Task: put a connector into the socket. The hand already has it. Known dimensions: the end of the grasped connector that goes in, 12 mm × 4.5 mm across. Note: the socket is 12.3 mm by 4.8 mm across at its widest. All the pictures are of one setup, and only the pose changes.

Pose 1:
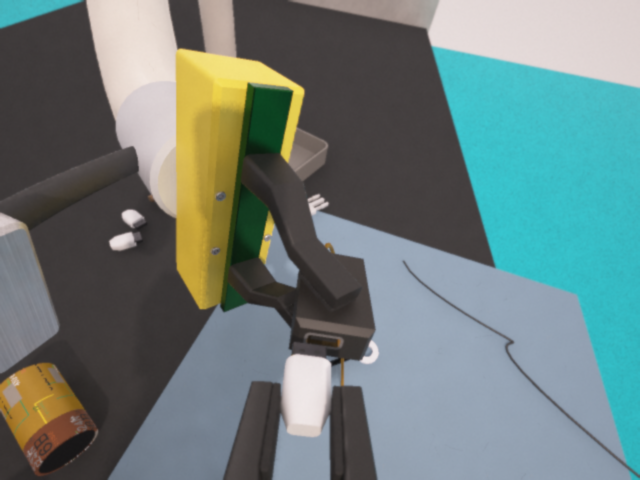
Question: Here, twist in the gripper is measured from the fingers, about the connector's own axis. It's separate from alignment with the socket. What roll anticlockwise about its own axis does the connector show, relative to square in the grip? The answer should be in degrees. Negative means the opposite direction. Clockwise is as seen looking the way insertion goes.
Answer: -7
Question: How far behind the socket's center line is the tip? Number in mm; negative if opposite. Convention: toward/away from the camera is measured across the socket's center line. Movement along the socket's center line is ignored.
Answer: -1
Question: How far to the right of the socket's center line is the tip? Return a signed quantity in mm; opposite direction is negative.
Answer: -5
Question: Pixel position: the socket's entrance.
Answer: (323, 341)
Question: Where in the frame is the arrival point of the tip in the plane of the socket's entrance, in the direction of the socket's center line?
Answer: (309, 339)

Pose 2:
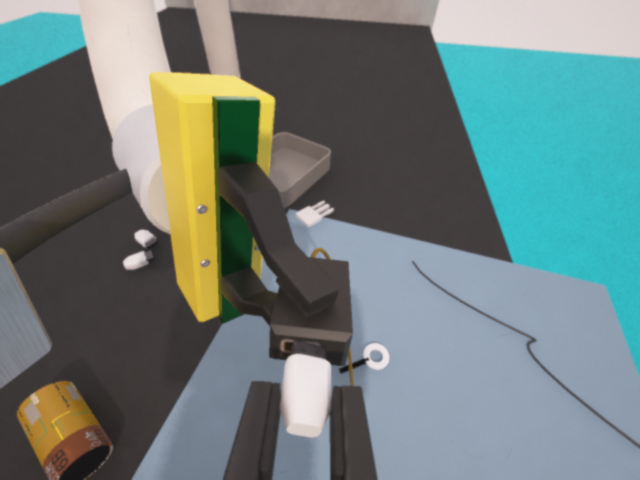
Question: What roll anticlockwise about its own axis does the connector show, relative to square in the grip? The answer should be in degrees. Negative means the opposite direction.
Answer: -14
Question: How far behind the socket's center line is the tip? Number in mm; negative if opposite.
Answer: -1
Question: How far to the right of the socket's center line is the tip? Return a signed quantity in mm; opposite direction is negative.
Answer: 3
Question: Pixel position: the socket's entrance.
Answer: (300, 347)
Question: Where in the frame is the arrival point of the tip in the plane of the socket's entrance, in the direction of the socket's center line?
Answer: (309, 346)

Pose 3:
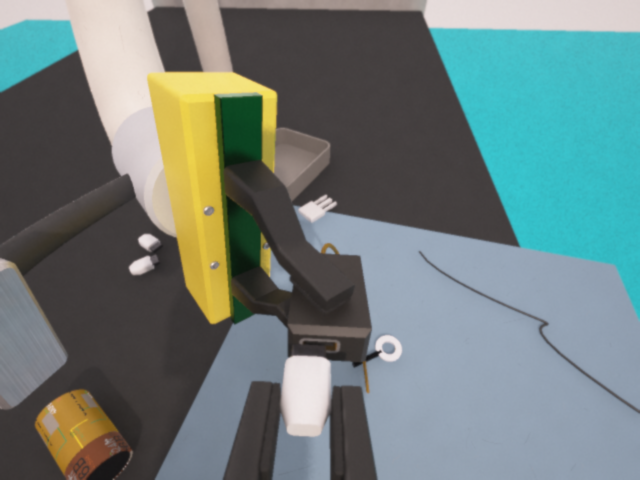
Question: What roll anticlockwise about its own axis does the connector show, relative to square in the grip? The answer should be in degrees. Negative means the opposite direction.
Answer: 0
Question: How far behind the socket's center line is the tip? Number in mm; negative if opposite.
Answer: 1
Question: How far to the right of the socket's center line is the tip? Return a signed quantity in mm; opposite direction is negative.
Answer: -4
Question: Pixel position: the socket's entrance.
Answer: (319, 345)
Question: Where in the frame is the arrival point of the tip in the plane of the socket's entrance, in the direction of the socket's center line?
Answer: (308, 348)

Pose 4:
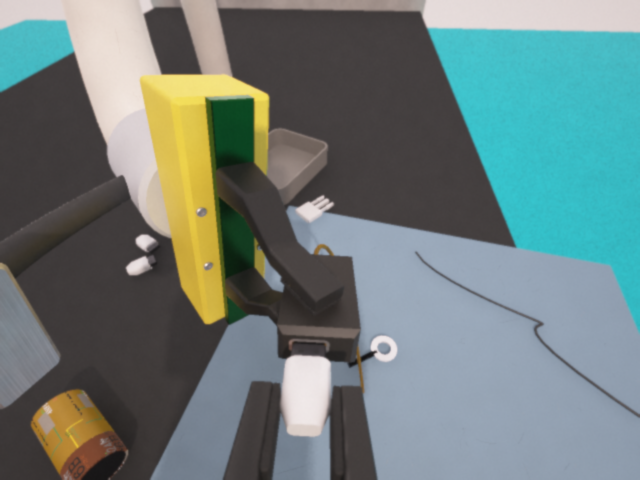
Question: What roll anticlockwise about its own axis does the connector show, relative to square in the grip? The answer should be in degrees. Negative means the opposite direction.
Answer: 0
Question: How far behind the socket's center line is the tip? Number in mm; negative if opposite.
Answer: 0
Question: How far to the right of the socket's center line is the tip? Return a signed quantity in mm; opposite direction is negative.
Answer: 0
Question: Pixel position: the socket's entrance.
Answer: (309, 346)
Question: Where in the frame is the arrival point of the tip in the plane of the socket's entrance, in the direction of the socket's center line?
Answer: (309, 346)

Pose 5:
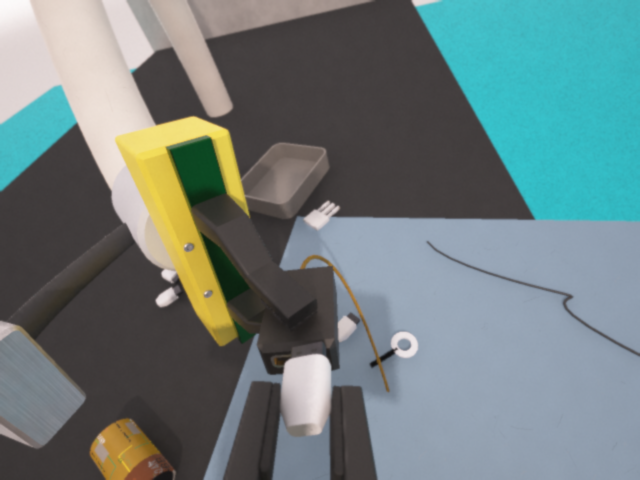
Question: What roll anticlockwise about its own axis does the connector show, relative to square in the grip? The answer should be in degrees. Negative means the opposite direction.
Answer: 21
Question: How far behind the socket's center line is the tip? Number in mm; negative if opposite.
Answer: -11
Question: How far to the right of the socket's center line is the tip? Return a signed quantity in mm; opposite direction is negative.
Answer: 6
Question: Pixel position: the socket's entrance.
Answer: (290, 360)
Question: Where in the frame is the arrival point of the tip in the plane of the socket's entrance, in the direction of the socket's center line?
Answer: (309, 343)

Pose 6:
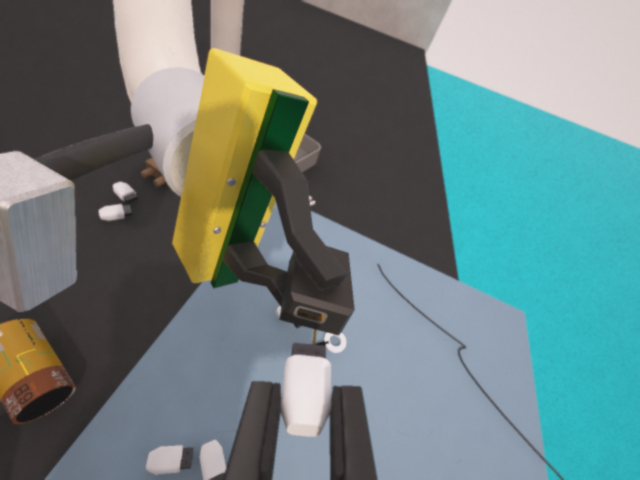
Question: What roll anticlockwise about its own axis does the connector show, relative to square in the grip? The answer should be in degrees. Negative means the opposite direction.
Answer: -5
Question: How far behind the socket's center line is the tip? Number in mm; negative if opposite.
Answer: -8
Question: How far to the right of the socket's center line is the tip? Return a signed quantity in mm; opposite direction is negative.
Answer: 0
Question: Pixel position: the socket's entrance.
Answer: (310, 314)
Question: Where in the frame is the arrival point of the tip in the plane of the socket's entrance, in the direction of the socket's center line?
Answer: (311, 300)

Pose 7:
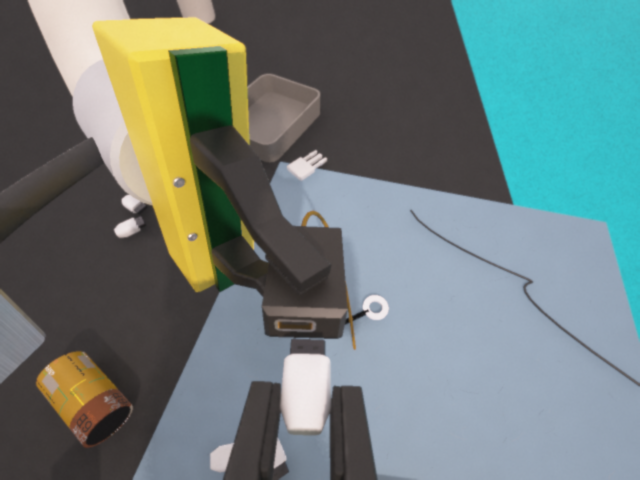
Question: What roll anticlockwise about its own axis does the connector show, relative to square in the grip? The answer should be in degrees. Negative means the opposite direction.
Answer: 0
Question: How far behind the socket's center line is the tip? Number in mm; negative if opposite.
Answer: 3
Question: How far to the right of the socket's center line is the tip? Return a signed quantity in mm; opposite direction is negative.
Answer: 5
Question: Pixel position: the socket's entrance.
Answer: (295, 325)
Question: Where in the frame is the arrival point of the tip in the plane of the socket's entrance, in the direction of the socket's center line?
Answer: (308, 331)

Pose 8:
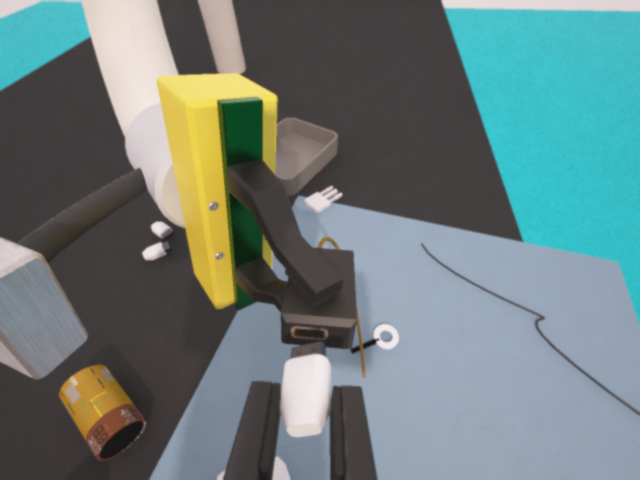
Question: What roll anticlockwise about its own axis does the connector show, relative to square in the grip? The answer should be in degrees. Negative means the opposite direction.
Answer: 21
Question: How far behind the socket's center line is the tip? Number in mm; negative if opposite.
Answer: -5
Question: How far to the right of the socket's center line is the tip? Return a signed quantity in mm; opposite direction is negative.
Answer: 0
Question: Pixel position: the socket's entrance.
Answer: (309, 333)
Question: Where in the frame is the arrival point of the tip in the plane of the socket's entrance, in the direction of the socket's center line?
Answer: (311, 325)
